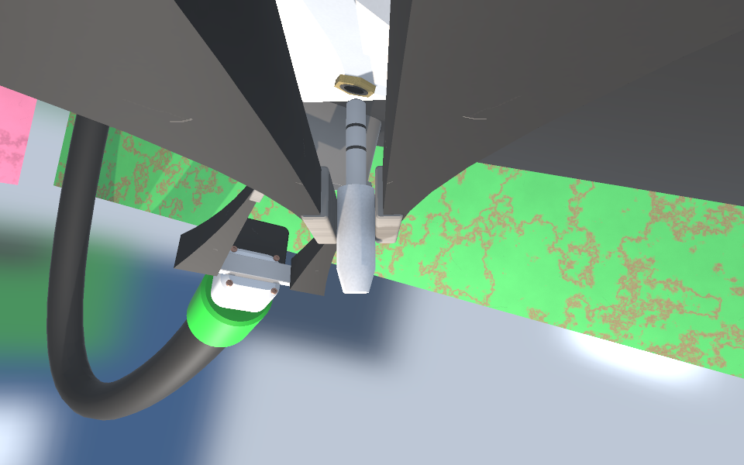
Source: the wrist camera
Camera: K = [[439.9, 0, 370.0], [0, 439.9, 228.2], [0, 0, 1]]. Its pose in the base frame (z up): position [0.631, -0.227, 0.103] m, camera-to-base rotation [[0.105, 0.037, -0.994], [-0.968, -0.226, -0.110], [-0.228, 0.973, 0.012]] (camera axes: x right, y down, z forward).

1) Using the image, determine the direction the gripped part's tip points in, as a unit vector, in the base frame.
[-0.26, 0.20, -0.94]

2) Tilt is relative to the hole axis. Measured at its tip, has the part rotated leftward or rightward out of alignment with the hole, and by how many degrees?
Leftward, 12°

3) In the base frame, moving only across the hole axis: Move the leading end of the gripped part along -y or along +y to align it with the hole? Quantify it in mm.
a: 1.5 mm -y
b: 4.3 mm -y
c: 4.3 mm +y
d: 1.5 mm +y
d

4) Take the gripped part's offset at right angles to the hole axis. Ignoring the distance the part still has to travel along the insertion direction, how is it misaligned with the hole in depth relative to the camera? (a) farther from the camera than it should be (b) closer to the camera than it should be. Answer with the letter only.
b

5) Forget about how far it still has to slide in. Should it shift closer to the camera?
No

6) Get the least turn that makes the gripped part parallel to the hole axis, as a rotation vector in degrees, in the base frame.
[-12, -15, 0]

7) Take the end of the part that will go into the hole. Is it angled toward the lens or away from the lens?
Away from the lens

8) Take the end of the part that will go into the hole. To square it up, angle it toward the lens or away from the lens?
Toward the lens

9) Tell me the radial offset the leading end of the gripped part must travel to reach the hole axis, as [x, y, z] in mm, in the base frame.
[-1.8, 1.5, 0.0]

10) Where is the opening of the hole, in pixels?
(353, 89)

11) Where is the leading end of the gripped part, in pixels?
(356, 102)

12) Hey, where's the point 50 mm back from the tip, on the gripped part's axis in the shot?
(356, 253)

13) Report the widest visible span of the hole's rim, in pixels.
20 px

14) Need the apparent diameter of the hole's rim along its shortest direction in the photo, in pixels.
6 px

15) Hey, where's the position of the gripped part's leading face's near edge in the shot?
(356, 98)

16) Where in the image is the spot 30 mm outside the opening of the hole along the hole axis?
(333, 178)

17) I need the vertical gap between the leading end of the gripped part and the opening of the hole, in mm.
4.1 mm

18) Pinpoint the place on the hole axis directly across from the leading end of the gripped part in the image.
(351, 102)

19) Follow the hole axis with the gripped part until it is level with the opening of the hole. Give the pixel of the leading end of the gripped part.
(358, 89)
